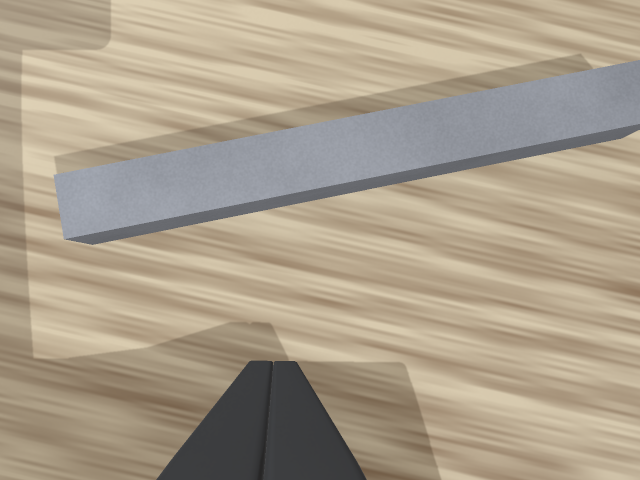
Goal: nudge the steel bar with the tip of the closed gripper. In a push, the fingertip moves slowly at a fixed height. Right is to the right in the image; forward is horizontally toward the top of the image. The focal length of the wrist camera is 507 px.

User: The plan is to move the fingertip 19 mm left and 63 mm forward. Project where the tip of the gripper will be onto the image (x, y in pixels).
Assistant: (209, 139)

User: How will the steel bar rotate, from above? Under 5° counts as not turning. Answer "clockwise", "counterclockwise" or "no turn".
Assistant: clockwise
